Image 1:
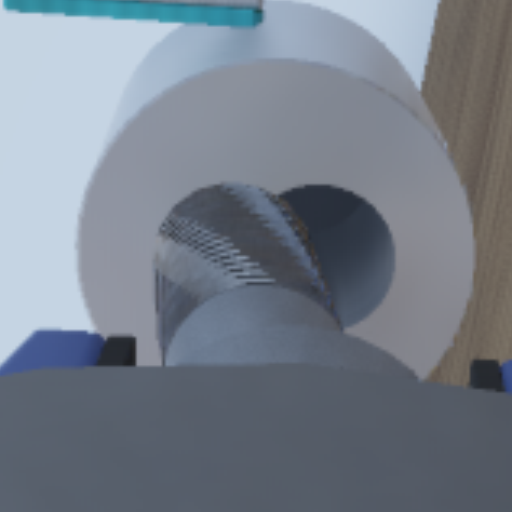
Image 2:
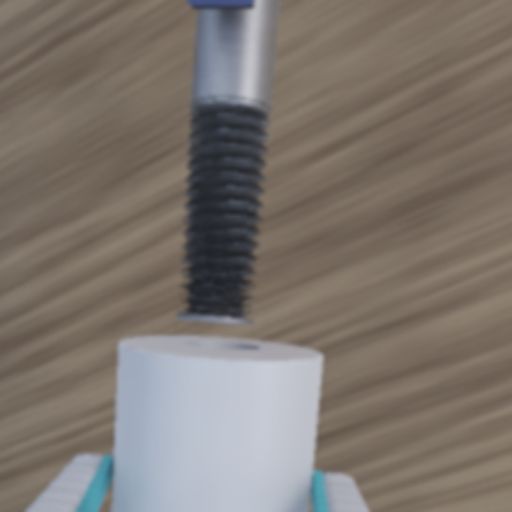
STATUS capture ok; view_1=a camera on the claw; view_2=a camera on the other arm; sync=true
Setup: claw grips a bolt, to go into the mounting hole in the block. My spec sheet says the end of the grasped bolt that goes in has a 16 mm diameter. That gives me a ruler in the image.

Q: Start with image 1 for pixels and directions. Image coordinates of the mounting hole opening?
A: (318, 259)
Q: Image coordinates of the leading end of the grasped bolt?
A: (231, 255)
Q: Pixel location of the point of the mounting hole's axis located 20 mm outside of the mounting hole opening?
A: (325, 309)
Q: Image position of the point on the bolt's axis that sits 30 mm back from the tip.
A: (251, 339)
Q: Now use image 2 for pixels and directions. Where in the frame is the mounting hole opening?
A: (222, 345)
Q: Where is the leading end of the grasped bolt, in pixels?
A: (214, 322)
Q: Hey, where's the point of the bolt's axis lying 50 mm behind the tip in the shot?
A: (234, 58)
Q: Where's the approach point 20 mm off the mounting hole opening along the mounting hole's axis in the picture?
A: (229, 248)
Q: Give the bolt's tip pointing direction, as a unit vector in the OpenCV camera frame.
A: [-0.07, 0.99, 0.10]
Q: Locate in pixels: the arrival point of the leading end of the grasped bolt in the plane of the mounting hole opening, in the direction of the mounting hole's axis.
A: (212, 349)
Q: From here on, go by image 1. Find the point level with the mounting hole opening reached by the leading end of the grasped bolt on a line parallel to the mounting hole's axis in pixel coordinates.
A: (232, 243)
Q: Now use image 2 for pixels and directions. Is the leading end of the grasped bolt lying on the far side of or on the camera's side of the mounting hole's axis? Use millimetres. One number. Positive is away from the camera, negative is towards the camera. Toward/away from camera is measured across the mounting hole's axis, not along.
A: -9
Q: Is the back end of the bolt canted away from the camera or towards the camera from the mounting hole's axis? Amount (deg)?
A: away, 4°
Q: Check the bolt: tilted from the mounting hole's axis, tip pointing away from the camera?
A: no
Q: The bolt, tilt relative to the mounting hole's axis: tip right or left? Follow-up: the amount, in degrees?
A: left, 1°
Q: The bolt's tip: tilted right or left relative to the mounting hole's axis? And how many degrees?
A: left, 1°
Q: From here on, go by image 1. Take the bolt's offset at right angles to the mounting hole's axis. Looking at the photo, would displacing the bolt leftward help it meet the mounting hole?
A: No
